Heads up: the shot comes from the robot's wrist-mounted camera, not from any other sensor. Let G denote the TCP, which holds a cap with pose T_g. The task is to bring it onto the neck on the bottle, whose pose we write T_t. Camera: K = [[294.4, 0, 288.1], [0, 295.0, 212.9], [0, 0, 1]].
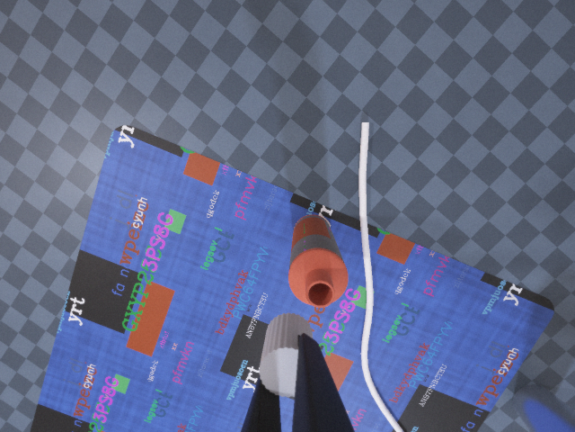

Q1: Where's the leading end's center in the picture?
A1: (289, 334)
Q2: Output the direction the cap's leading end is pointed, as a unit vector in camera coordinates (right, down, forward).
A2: [0.04, -0.19, 0.98]
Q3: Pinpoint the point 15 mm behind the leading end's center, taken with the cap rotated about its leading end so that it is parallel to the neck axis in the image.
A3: (287, 357)
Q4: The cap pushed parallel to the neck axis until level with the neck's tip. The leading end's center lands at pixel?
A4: (289, 328)
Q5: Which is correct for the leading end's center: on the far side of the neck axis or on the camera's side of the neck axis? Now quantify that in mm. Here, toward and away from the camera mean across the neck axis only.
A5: 15.7 mm to the far side
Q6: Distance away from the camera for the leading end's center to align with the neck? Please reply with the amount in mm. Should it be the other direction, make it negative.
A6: -15.7
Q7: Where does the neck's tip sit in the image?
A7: (320, 294)
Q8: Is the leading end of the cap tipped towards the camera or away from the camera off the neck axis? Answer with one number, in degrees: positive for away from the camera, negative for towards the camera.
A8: 0
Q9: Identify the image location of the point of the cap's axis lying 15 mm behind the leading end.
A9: (287, 357)
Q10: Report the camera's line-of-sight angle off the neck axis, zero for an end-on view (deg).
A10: 27
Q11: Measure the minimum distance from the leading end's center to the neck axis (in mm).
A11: 20.7
